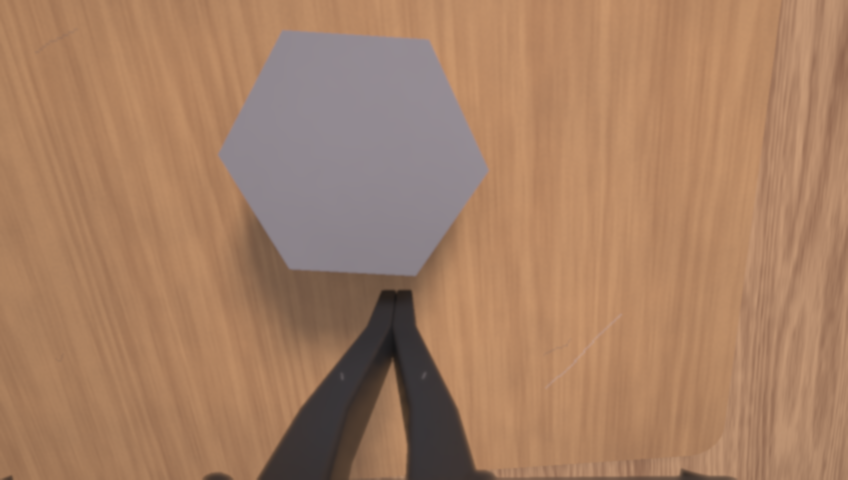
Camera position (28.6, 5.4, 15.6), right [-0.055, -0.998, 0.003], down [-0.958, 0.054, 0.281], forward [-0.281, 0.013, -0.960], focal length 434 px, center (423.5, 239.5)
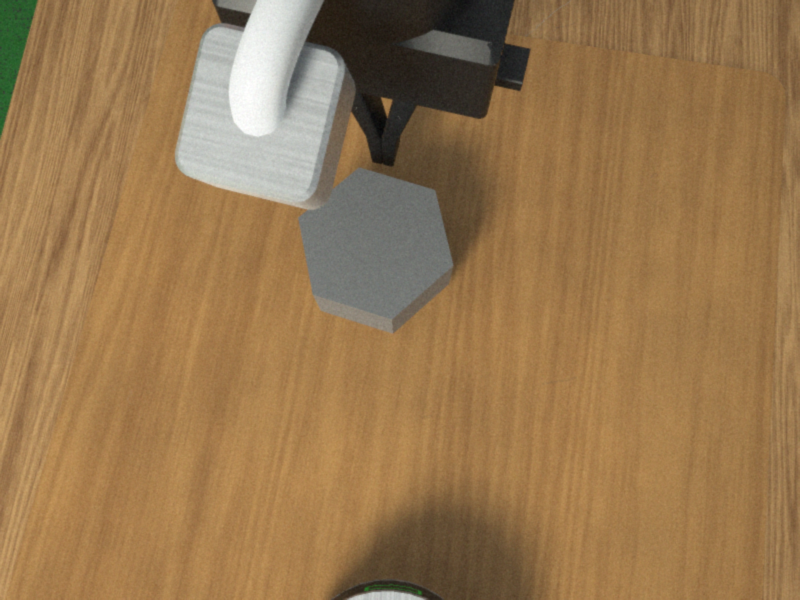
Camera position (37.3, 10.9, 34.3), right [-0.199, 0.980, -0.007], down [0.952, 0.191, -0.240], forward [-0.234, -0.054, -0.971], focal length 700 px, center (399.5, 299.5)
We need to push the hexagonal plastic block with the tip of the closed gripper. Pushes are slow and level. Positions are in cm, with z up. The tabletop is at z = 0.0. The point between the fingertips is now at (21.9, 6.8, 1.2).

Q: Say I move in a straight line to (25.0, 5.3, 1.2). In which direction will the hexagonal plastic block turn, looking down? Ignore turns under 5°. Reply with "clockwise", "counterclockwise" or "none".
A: counterclockwise

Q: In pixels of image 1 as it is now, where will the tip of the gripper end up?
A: (432, 220)
